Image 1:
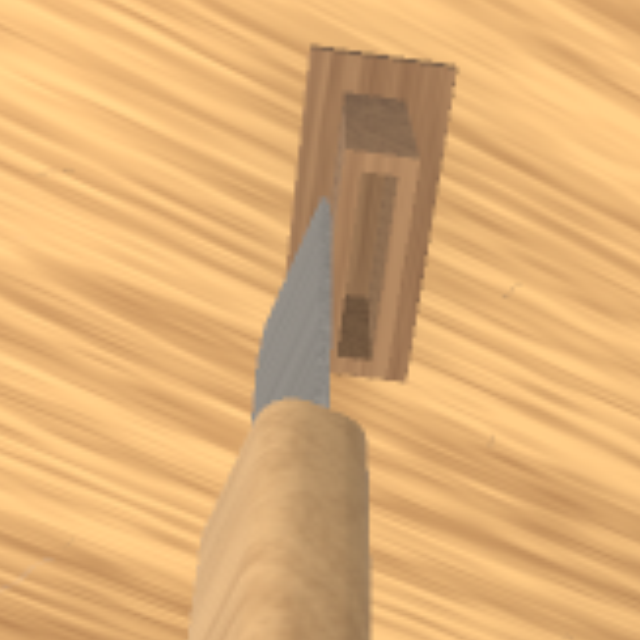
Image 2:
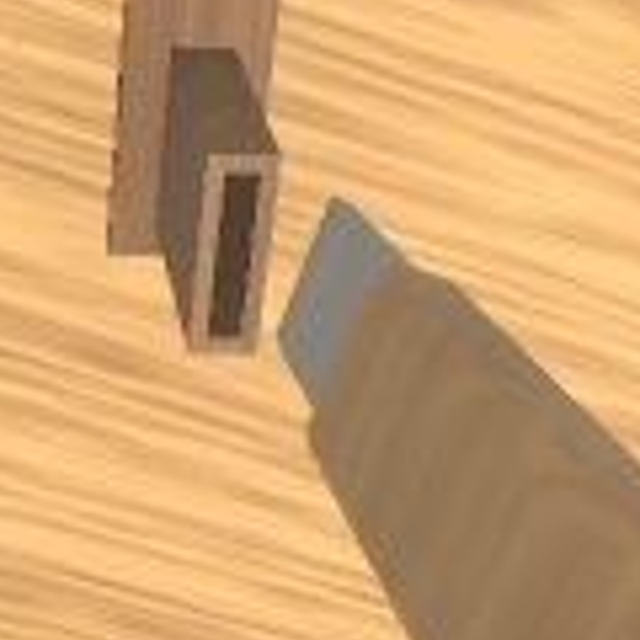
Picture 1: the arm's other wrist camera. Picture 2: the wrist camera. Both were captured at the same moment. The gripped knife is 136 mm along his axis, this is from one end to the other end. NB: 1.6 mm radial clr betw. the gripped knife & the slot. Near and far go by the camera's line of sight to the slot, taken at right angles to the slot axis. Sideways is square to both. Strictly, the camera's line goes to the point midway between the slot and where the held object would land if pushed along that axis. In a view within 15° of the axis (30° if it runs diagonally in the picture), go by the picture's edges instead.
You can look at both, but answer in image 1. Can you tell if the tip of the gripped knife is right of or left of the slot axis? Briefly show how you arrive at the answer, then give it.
Tip at [295, 263], slot at [366, 269]
Gap along the axis ≈ 1.9 mm
Pushed straight in, it lands at [295, 259]
Its miss has a component of 71.1 px left
Scale that way ≈ 7.86 px/mm
Offset = 71.1 / 7.86 = 9.0 mm
Answer: Left

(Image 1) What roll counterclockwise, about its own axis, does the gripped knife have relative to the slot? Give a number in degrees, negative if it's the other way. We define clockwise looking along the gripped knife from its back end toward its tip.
-16

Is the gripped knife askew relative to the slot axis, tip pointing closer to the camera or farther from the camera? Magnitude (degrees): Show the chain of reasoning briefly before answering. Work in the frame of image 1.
Tip at [295, 263]
50 mm back along its center line: [280, 504]
If it were straight, that would be at [278, 411]
The difference has a component of 97.1 px farther from the camera
At about 9.73 px/mm, that's 97.1 / 9.73 = 10.0 mm
Its back end leans asin(10.0 / 50) = 12° that way, so its tip points closer to the camera
Answer: Closer, 12°
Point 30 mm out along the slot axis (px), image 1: [370, 347]
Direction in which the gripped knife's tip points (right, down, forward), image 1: [0.01, -0.69, 0.72]
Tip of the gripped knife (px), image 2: [305, 265]
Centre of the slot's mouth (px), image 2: [233, 258]
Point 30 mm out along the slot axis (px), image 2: [268, 366]
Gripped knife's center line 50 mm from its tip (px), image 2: [388, 377]
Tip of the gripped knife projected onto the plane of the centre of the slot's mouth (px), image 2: [303, 259]

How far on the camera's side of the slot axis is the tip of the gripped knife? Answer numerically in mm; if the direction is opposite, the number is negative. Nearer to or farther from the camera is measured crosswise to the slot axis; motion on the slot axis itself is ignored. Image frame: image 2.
-3.9

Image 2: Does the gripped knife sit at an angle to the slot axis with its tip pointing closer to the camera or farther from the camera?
Farther

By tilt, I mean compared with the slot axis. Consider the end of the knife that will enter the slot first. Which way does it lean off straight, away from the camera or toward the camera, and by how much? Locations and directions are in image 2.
Away from the camera, 11°
